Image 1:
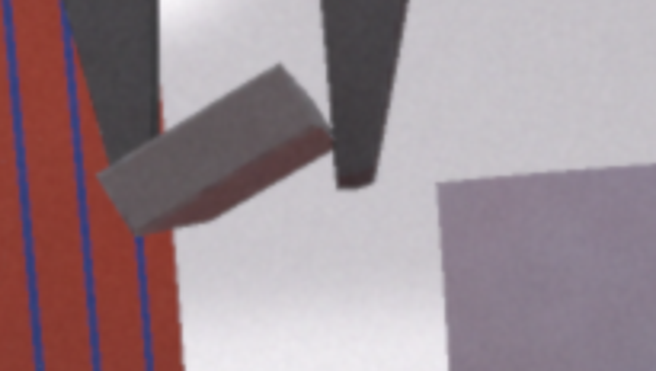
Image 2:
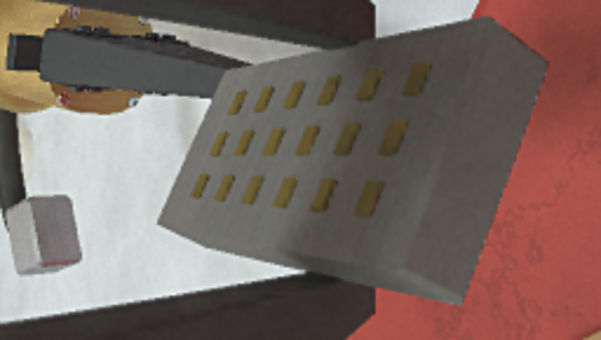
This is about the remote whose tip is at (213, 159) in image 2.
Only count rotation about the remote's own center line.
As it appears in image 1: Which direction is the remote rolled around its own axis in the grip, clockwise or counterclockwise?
counterclockwise

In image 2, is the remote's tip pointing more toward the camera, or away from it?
away

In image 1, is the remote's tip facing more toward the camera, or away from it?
toward
